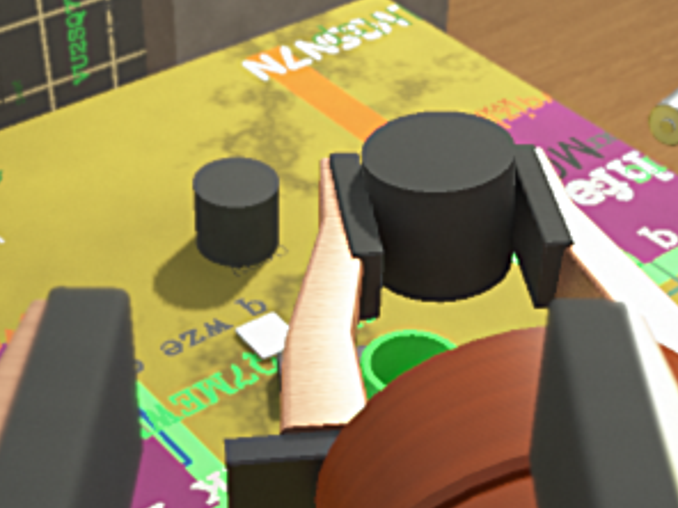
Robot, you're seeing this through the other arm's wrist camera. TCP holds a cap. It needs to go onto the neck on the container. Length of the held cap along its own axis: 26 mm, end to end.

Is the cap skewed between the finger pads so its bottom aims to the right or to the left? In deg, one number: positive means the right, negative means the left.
5
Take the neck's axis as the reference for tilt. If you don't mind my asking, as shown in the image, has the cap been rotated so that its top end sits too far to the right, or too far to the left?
Its top end sits 6° too far to the left.
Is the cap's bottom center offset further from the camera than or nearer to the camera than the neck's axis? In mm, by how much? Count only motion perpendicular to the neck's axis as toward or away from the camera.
1.7 mm further
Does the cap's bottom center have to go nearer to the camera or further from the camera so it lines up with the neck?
nearer
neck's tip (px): (414, 363)
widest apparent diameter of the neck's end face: 104 px
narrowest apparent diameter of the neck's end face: 70 px
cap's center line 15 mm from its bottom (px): (439, 198)
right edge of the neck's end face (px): (466, 368)
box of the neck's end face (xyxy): [362, 329, 465, 399]
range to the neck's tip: 30.0 cm
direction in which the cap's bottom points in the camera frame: [0.05, 0.74, 0.67]
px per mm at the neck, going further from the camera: 3.0
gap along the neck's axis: 28.7 mm
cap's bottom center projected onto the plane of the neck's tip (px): (429, 360)
